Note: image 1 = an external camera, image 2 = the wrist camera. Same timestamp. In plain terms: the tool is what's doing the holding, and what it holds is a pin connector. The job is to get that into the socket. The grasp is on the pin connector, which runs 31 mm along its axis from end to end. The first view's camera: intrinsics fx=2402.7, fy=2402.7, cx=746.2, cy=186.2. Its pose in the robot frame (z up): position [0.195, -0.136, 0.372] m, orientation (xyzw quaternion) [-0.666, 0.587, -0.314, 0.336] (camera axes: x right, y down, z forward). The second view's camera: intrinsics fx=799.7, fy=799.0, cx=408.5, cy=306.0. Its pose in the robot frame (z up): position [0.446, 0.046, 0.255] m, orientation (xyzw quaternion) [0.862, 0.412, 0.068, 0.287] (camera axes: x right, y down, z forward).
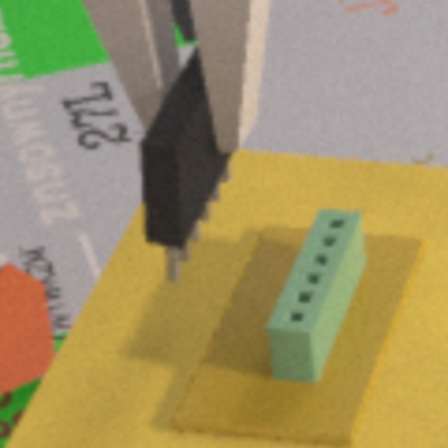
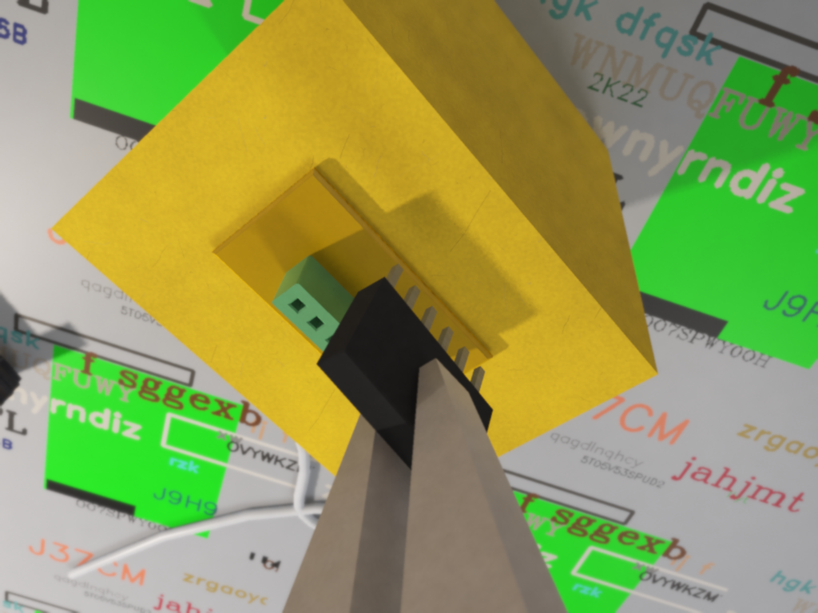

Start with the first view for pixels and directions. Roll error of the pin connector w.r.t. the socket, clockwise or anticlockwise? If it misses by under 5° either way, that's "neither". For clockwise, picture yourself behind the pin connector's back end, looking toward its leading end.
neither

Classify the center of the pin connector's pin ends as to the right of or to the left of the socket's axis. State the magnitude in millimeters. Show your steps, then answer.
Leading end at (199, 228), socket at (315, 268)
Gap along the axis ≈ 2.4 mm
Pushed straight in, it lands at (201, 239)
Its miss has a component of 110.7 px to the left
Scale that way ≈ 6.2 px/mm
Offset = 110.7 / 6.2 = 17.9 mm
Answer: 17.9 mm left

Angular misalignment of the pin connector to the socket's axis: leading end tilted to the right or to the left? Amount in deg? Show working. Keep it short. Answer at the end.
Leading end at (199, 228)
30 mm back along its center line: (193, 87)
If it were straight, that would be at (178, 75)
The difference has a component of 13.5 px to the right
At about 6.51 px/mm, that's 13.5 / 6.51 = 2.1 mm
Its back end leans asin(2.1 / 30) = 4° that way, so its leading end points to the left
Answer: 4° left

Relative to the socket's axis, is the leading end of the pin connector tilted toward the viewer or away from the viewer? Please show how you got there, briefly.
If it were straight, the pin connector would be seen about 54° from end-on
It's seen about 48° from end-on
Its back end leans 54 - 48 = 6° toward the viewer, so its leading end points away from the viewer
Answer: Away

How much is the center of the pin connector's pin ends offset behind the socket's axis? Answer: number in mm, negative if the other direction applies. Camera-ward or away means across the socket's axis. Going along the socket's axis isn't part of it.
11.5

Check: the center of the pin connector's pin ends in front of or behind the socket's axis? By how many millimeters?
11.5 mm behind
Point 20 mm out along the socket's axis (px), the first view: (305, 167)
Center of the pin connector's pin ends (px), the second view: (439, 320)
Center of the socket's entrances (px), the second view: (343, 349)
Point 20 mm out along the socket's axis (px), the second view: (322, 417)
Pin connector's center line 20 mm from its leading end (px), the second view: (412, 388)
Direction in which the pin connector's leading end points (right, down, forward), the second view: [0.25, -0.54, 0.80]
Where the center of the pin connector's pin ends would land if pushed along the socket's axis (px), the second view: (440, 313)
